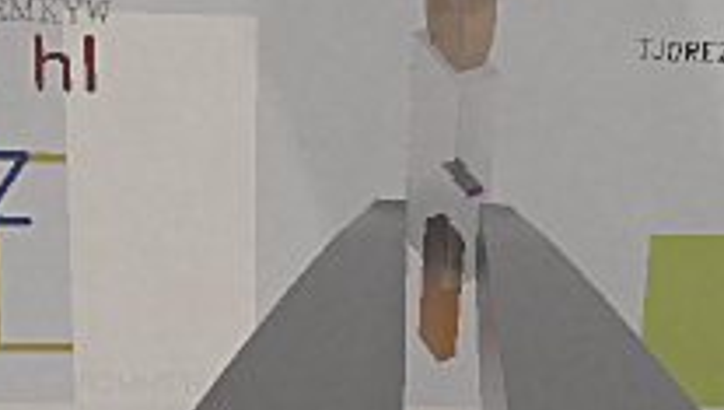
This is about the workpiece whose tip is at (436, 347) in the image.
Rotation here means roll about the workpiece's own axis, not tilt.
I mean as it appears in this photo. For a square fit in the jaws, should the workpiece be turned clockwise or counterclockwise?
Clockwise
